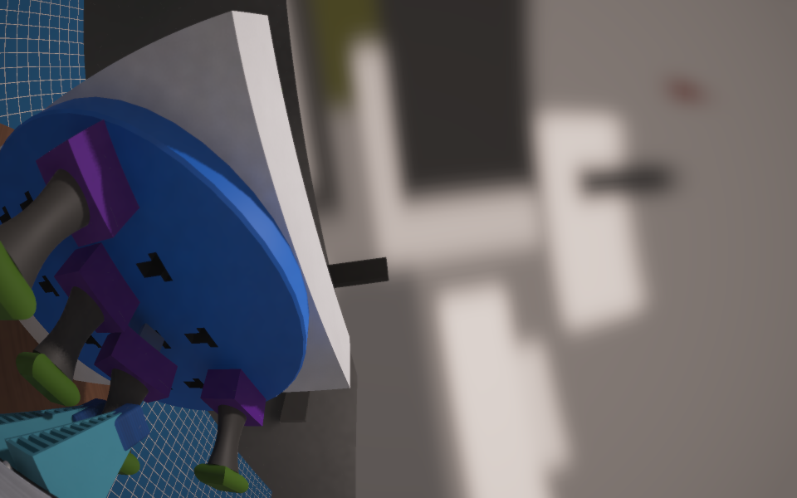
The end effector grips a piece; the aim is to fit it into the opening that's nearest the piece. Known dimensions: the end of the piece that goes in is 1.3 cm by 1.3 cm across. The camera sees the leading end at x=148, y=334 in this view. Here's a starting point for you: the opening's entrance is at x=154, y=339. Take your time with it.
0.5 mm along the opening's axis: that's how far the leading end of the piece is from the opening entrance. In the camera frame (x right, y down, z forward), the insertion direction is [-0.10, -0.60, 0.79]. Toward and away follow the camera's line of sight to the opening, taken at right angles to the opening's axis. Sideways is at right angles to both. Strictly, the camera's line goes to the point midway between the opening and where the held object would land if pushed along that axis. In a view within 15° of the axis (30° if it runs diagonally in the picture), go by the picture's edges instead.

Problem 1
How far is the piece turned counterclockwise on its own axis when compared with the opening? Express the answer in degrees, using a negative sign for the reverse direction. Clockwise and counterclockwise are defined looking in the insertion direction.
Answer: 18
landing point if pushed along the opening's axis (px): x=149, y=333
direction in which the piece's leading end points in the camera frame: [-0.14, -0.59, 0.80]
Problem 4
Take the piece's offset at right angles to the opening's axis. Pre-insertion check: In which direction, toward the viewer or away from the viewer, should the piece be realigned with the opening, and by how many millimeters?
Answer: Away from the viewer, 3.3 mm
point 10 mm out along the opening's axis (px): x=147, y=355
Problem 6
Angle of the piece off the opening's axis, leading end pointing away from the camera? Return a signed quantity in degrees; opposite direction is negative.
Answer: 2
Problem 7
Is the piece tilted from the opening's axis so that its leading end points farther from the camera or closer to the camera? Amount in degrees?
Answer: 2 degrees farther
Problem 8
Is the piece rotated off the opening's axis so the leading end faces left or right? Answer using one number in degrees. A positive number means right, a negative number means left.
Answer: -1
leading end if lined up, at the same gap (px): x=154, y=340
